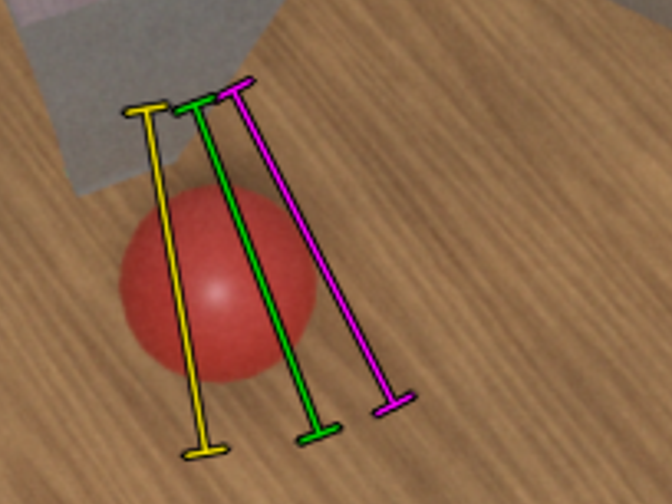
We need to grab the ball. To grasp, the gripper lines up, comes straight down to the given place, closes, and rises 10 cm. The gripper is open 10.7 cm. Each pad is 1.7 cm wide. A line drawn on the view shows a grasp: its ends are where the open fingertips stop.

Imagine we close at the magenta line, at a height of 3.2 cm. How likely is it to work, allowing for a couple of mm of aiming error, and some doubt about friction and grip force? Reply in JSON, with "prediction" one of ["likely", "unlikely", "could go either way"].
{"prediction": "unlikely"}
